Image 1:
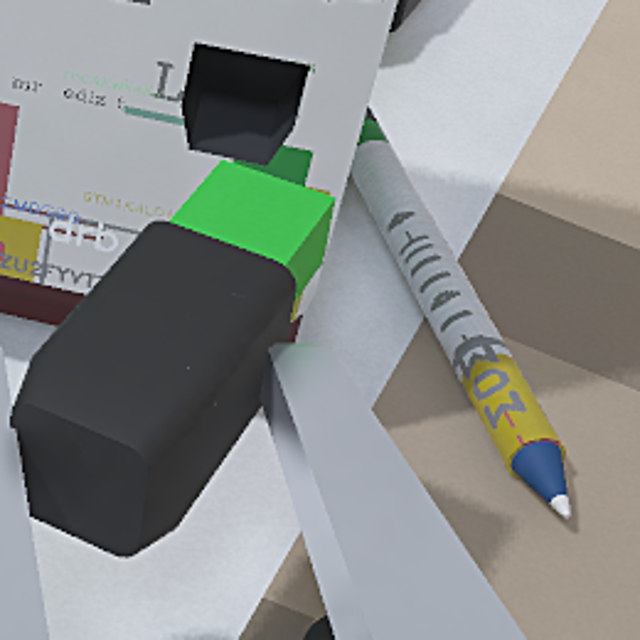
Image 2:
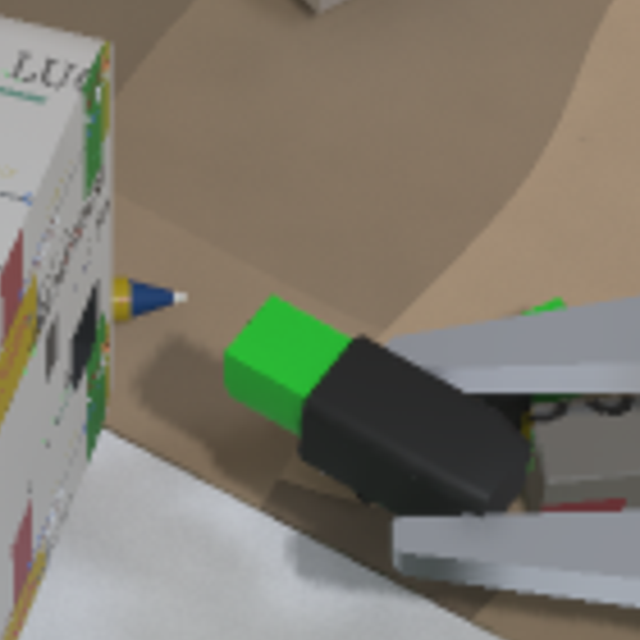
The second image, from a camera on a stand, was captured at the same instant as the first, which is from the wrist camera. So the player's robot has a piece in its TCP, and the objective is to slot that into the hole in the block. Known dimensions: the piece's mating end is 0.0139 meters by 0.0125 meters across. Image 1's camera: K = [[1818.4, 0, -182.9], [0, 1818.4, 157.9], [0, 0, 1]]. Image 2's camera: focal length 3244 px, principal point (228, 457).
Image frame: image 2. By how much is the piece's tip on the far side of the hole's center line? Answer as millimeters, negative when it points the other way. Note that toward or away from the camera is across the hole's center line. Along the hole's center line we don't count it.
3
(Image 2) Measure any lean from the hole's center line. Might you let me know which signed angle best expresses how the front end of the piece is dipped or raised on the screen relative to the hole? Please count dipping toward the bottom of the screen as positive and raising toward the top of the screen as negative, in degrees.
-15°
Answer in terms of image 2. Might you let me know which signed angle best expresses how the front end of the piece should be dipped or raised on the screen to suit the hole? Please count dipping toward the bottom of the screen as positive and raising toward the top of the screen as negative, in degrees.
+15°
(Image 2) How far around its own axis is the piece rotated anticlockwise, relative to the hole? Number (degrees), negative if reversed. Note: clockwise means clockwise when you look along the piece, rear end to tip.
4
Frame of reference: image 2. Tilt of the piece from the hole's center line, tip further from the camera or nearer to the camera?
Further
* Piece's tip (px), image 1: (270, 230)
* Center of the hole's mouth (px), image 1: (239, 106)
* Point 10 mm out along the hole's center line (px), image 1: (230, 152)
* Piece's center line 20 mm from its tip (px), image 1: (190, 332)
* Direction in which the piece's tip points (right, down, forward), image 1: [0.56, -0.48, 0.68]
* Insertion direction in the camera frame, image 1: [0.29, -0.54, 0.79]
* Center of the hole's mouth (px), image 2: (84, 340)
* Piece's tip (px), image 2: (246, 349)
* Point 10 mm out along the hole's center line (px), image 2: (149, 356)
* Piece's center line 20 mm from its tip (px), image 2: (360, 413)
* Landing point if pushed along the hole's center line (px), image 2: (96, 312)
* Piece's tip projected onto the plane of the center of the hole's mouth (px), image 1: (287, 116)
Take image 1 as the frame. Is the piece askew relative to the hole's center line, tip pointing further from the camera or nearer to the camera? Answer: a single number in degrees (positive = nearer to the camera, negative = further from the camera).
1
